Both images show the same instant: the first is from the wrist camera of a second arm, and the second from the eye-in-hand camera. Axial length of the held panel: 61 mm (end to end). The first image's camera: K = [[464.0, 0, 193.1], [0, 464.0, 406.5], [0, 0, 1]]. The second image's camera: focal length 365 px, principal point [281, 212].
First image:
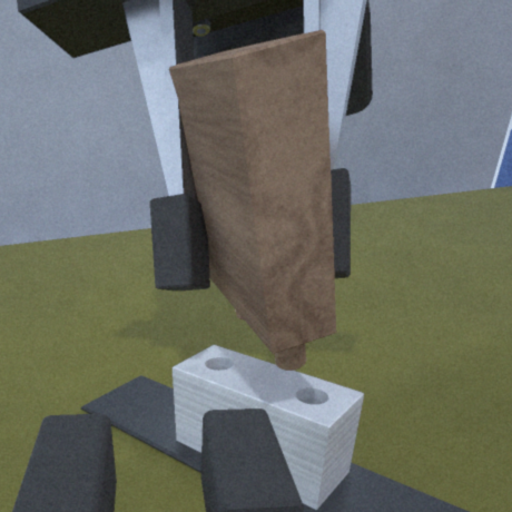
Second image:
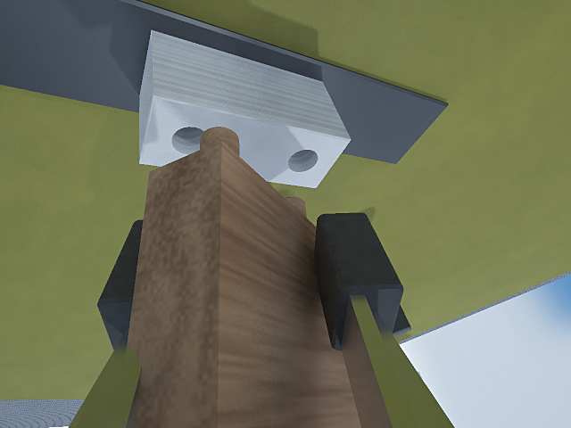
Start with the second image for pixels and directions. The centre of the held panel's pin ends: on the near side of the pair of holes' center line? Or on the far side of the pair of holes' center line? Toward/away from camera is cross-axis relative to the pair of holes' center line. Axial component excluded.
near side
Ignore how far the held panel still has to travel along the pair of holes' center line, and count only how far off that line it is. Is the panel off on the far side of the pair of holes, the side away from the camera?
No
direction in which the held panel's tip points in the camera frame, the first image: [0.21, 0.77, 0.59]
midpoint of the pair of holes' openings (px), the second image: [251, 152]
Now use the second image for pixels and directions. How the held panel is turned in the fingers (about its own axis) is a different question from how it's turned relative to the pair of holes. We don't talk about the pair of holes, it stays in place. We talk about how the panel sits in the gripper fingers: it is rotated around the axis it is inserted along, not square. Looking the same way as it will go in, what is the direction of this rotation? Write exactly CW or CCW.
CCW
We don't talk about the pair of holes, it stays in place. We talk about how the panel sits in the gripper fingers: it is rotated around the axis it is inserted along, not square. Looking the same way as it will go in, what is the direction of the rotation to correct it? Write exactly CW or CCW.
CW
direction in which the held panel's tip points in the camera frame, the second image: [-0.07, -0.88, 0.48]
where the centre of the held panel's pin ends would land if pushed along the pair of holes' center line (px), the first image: [265, 373]
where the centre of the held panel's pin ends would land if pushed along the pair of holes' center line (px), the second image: [252, 141]
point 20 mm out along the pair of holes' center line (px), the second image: [267, 216]
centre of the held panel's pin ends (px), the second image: [260, 174]
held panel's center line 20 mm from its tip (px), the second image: [264, 260]
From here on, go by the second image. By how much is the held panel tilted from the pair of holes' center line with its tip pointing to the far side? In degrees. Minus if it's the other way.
-6.8
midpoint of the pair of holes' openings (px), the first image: [262, 378]
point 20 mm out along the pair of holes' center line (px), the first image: [266, 307]
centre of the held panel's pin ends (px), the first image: [268, 336]
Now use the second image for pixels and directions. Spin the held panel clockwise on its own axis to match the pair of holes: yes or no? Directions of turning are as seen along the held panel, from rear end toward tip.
no
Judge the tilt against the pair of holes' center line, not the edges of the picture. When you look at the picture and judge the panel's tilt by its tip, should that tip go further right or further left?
The tip should go further left.
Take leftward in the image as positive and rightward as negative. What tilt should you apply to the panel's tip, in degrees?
9.8°
